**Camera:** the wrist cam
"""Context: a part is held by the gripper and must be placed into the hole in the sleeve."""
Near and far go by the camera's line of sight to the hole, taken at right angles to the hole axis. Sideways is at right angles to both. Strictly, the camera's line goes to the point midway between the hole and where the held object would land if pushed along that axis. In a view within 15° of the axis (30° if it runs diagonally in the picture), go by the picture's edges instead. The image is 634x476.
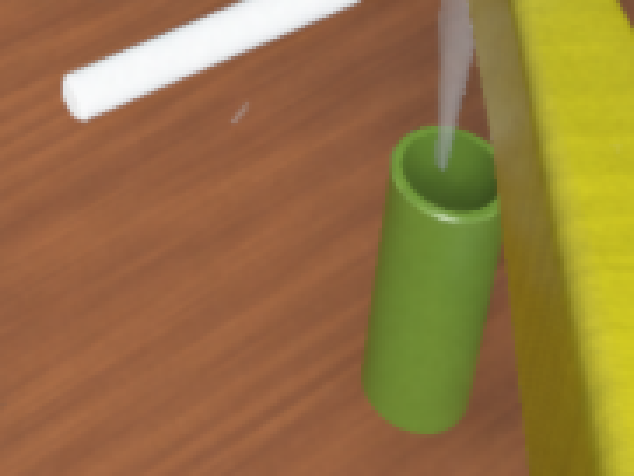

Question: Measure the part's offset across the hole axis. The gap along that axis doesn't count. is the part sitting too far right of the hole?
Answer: no

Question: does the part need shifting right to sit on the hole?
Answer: yes

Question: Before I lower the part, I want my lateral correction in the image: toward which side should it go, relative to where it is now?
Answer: The right.

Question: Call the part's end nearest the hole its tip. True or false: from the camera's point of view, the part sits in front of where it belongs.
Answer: True

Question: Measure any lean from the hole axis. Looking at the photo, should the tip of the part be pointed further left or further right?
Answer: It should be pointed further left.
